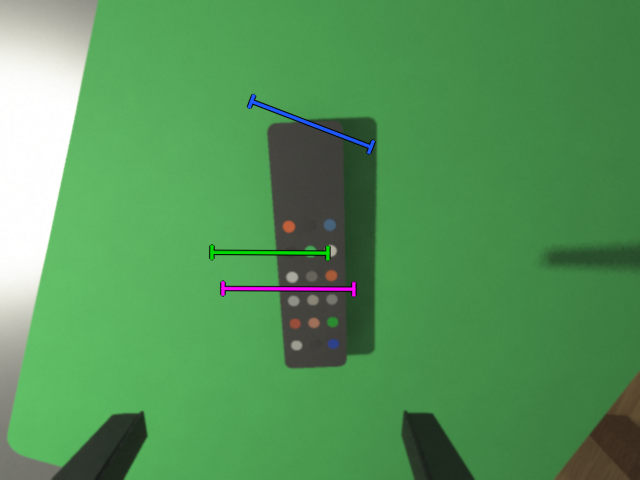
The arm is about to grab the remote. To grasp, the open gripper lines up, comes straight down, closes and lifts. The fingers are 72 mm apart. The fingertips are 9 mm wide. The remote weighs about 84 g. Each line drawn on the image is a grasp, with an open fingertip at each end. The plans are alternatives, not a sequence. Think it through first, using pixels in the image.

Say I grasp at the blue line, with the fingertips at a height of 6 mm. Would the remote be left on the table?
Open fingertips: (251, 101) and (370, 147)
Way in: clear.
The fingers overlap it by 10 mm from their tips.
They meet a corner or a slope.
That's too steep for friction to hold.
Answer: Yes

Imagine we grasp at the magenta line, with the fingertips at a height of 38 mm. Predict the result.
Open fingertips: (222, 288) and (353, 289)
Way in: clear.
Between the pads: nothing. They close 21 mm short of it.
Answer: The fingers miss it, and close on air.
